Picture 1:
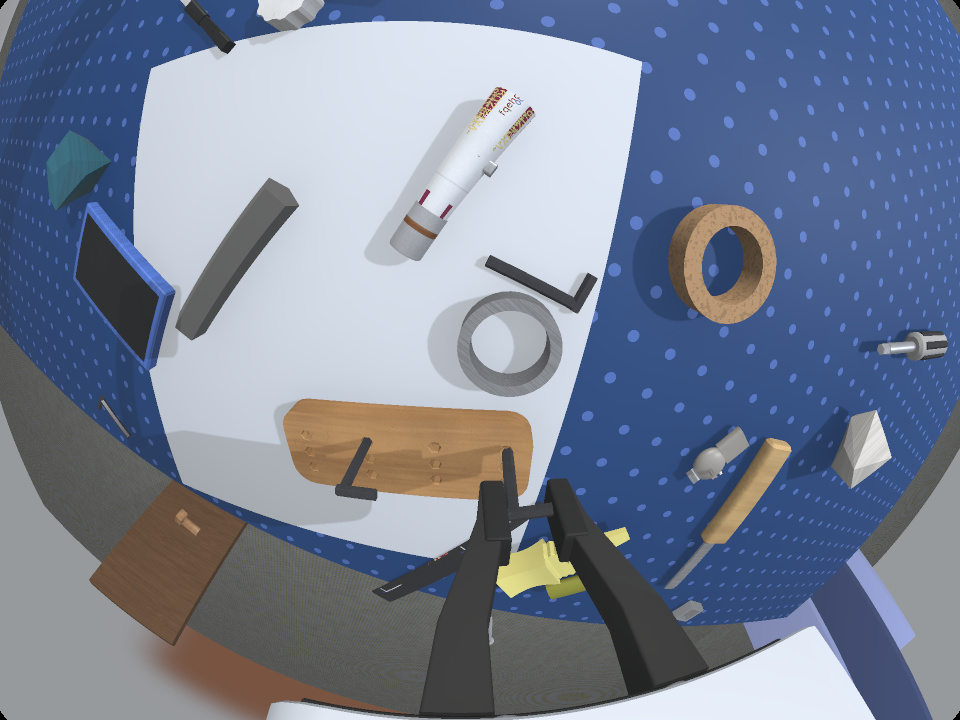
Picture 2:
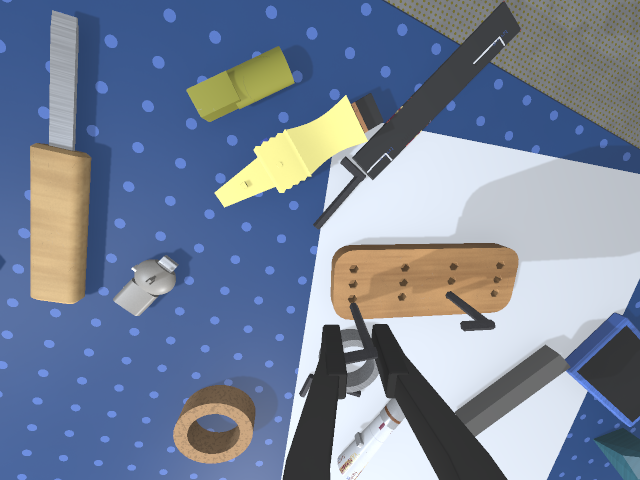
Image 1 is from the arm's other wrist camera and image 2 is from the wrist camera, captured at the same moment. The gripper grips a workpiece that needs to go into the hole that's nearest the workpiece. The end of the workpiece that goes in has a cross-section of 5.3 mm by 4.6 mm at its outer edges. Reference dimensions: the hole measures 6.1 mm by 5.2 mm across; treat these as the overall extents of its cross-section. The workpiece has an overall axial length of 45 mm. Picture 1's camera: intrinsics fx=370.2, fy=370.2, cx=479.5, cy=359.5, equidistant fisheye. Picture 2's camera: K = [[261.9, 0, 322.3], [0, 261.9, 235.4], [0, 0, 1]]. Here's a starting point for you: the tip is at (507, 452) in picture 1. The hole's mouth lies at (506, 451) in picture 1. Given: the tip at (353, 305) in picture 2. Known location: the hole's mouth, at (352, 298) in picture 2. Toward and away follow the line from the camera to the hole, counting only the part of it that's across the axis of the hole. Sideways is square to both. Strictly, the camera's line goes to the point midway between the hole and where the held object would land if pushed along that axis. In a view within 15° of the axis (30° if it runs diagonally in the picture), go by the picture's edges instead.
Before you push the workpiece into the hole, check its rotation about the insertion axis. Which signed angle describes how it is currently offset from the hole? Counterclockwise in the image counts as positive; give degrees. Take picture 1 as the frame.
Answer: +9.8°
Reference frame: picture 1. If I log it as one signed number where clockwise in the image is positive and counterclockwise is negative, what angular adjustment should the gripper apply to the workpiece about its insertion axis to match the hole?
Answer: 9.8°
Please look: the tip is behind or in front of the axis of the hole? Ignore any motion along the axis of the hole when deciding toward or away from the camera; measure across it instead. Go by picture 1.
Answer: in front
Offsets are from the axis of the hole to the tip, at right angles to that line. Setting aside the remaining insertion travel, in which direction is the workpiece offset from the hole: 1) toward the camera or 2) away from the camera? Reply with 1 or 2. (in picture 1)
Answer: 1
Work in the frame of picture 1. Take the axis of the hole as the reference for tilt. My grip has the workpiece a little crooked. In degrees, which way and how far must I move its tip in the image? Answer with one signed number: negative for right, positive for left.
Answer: -1.5°
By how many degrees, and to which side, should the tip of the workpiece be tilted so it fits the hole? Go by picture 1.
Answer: 1.5° to the right
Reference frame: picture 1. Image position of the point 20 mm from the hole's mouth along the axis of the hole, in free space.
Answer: (506, 478)
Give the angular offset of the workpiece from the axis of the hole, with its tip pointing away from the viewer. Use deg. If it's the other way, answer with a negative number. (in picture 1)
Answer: 3.3
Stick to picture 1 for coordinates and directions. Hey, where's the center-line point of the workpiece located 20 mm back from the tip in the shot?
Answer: (509, 478)
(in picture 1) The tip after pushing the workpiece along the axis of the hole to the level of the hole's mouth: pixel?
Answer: (507, 446)
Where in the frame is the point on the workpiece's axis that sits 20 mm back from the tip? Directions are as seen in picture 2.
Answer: (360, 325)
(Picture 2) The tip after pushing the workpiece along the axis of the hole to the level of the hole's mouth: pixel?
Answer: (351, 302)
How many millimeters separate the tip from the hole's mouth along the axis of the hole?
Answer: 4.0 mm
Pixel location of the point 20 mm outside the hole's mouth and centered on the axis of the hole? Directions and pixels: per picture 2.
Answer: (360, 315)
